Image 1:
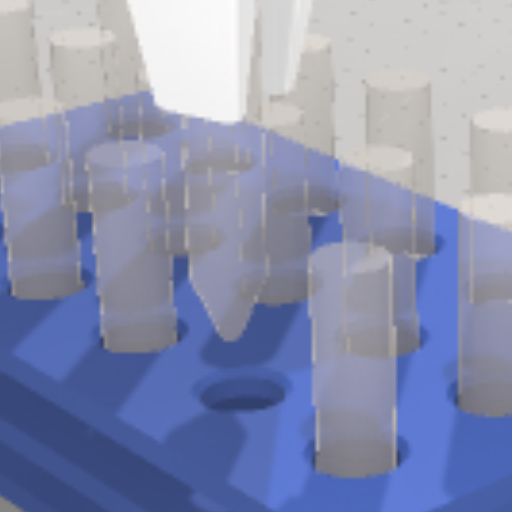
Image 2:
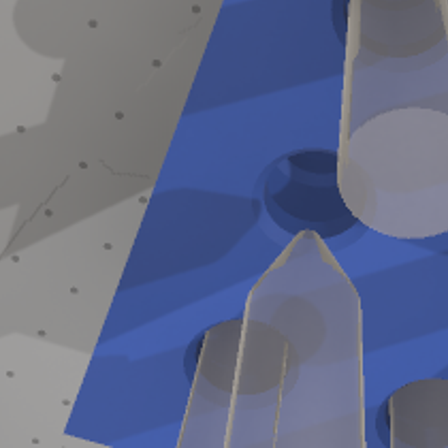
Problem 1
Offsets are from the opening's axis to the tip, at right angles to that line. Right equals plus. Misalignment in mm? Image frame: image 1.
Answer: -1.4 mm

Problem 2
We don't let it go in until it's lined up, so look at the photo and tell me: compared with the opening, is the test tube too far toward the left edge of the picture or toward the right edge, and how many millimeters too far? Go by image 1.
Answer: Toward the left edge, 1.4 mm

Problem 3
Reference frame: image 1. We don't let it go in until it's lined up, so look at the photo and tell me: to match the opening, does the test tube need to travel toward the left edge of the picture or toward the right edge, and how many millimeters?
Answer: Toward the right edge, 1.4 mm

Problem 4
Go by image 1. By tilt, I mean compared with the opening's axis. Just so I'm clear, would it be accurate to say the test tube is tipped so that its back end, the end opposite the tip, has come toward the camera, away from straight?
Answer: No

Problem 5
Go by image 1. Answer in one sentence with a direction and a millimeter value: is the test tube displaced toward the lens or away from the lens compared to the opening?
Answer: It is displaced 0.8 mm away from the lens.

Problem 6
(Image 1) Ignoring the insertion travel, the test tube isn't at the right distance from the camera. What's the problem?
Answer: It's too far from the camera.
